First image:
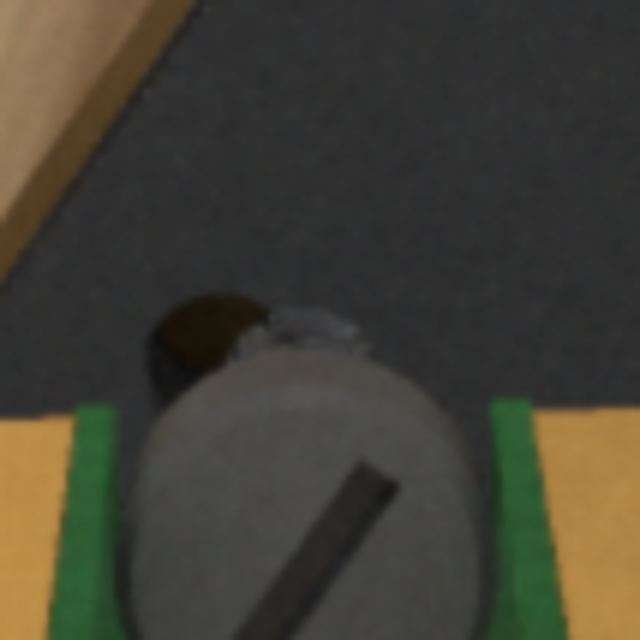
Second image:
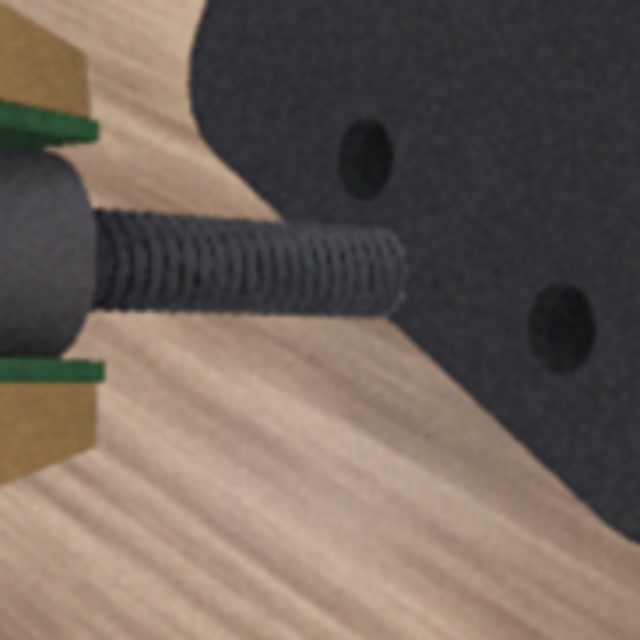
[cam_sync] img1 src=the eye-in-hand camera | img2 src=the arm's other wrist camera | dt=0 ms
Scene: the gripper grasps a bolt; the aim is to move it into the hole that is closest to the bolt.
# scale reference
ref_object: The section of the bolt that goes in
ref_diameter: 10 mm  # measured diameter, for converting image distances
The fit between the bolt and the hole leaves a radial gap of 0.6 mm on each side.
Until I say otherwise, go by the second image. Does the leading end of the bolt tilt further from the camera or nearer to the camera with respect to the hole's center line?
nearer
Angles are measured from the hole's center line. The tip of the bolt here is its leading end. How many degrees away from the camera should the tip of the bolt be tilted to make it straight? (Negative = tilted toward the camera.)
4°
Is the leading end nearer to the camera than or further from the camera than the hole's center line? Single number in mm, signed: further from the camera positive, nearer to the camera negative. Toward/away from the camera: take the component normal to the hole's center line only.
6.0
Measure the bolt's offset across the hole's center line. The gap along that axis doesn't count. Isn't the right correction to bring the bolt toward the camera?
Yes
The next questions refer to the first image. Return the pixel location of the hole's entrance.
(219, 367)
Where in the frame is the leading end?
(302, 379)
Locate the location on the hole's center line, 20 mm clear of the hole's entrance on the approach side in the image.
(211, 452)
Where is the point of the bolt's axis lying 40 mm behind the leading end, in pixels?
(305, 548)
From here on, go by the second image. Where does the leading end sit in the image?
(382, 273)
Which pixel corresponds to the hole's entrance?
(560, 328)
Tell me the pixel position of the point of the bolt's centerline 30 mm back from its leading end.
(110, 260)
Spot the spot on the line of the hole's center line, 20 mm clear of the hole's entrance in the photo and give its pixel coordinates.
(432, 326)
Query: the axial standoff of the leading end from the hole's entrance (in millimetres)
22.0 mm
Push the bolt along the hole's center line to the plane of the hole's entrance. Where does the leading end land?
(526, 281)
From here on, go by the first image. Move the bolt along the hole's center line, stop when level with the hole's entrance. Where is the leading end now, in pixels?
(302, 292)
